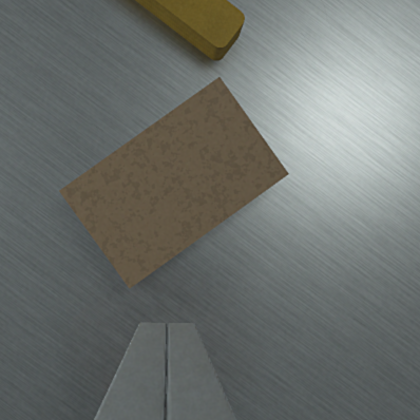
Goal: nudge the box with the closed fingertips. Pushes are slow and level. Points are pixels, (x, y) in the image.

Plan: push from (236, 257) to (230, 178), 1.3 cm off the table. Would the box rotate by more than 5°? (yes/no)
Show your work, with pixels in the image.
In the image, it goes mostly up.
The center of mass is at (174, 185).
The push's line passes right of the center of mass.
Pushing up, right of the center of mass, turns it counterclockwise.
Answer: yes
